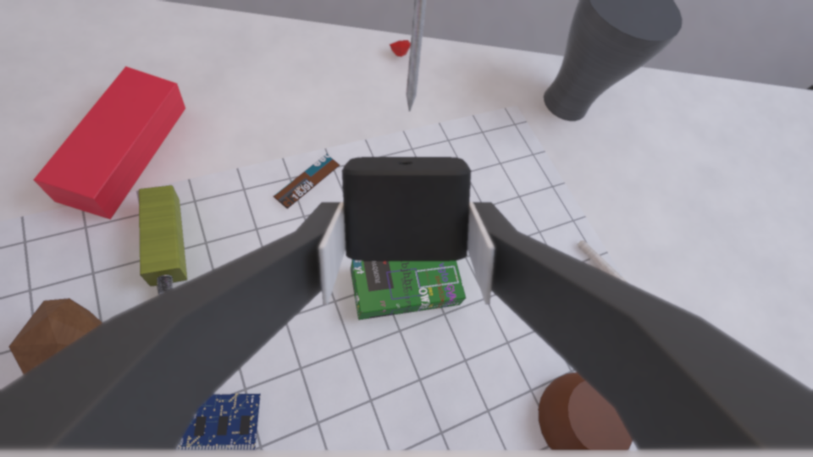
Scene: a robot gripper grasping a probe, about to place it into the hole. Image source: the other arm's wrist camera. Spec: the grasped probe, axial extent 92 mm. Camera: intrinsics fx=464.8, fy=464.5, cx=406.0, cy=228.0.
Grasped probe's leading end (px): (409, 111)
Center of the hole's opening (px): (405, 162)
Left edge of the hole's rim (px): (398, 162)
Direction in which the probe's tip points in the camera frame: [-0.10, 0.94, 0.34]
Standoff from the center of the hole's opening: 13.7 mm
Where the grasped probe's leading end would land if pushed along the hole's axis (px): (409, 164)
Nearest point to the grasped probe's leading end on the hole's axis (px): (405, 110)
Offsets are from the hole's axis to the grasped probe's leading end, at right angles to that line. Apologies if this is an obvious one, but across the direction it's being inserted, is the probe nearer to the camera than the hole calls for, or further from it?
nearer
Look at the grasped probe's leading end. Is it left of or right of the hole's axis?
Right
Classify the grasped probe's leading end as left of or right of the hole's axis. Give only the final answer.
Right
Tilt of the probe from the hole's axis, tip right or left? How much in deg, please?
5.5 degrees left
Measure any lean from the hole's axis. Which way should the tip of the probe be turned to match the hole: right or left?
Right
